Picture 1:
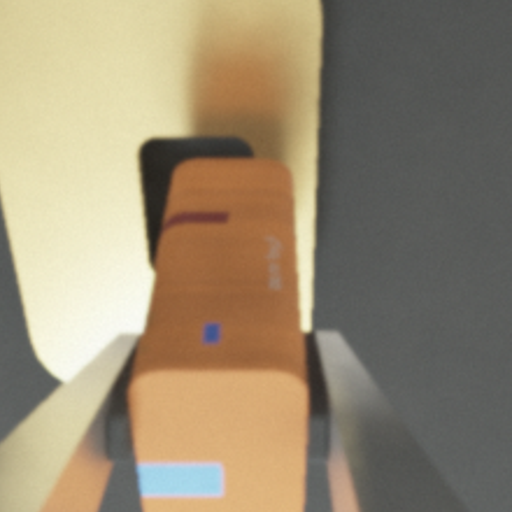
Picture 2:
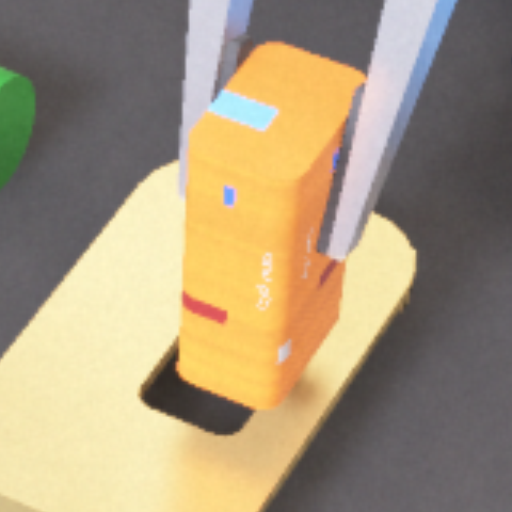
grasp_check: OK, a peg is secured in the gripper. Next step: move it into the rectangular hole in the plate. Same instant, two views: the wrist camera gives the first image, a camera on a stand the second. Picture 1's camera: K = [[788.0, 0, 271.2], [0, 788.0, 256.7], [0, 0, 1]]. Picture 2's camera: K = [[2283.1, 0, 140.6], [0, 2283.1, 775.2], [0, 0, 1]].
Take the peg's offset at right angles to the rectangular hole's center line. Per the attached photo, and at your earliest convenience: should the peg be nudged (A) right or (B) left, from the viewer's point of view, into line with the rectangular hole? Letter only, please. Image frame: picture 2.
B
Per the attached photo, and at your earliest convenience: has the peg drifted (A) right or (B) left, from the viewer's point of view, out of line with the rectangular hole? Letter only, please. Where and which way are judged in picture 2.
A
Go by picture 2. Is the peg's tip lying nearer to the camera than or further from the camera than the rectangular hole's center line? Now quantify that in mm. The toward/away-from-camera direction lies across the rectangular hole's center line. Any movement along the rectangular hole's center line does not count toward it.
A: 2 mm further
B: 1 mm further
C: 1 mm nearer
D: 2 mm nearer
D
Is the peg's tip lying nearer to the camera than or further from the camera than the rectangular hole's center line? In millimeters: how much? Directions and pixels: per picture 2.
2 mm nearer
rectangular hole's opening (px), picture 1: (198, 211)
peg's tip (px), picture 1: (235, 237)
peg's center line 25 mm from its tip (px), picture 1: (229, 329)
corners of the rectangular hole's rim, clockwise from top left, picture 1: (134, 135), (254, 135), (255, 279), (148, 279)
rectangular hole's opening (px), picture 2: (220, 366)
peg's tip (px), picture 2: (259, 340)
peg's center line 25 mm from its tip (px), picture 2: (268, 232)
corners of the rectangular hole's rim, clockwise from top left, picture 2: (208, 294), (308, 333), (233, 442), (129, 400)
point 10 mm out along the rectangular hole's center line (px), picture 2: (223, 326)
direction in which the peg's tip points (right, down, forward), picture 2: [-0.02, 0.56, 0.83]
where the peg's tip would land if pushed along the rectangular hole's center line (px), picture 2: (256, 378)
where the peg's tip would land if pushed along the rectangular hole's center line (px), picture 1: (236, 209)
